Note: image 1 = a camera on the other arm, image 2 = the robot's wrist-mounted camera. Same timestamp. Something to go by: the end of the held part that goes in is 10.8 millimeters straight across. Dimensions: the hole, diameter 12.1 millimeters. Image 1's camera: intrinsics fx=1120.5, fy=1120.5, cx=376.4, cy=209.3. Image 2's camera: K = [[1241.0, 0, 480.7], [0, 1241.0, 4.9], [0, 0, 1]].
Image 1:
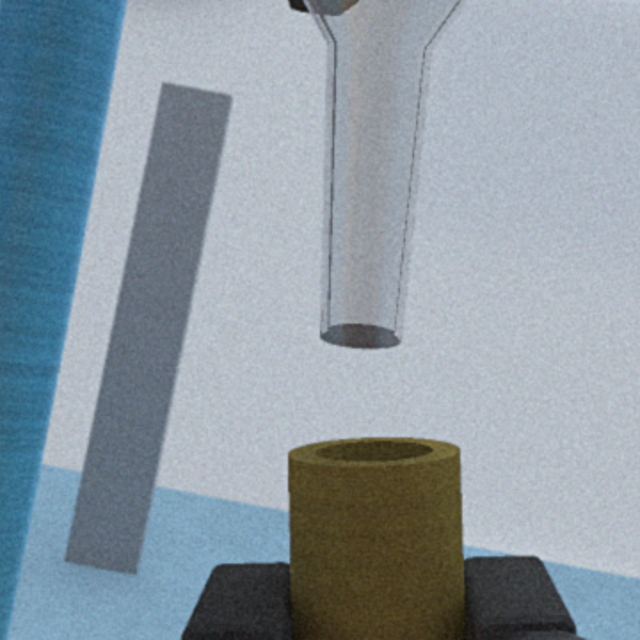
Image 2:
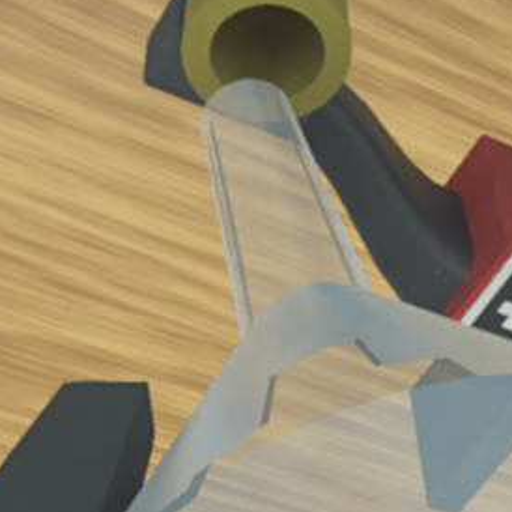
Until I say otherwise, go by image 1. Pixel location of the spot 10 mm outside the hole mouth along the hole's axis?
[371, 352]

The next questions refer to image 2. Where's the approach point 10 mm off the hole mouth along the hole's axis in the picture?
[267, 108]

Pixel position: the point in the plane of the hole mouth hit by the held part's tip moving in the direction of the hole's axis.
[247, 54]

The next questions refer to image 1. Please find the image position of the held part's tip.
[360, 338]

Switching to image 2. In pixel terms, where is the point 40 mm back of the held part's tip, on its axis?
[344, 432]

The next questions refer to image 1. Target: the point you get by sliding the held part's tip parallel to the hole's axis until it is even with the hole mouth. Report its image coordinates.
[363, 448]

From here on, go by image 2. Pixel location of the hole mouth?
[267, 53]

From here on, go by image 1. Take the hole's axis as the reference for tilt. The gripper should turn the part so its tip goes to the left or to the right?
So the tip goes to the right.

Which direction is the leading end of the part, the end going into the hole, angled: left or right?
left

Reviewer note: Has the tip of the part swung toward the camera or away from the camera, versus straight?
The tip has swung 9° away from the camera.

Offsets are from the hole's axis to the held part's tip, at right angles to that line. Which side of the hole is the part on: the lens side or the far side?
the far side

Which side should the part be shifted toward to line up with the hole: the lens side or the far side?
the lens side

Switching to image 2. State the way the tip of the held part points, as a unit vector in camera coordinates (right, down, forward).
[-0.33, -0.49, 0.81]

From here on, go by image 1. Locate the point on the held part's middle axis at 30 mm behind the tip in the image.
[379, 49]

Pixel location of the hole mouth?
[374, 450]

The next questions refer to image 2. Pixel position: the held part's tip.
[245, 116]

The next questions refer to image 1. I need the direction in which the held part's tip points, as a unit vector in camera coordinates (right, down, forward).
[-0.07, 0.99, 0.12]
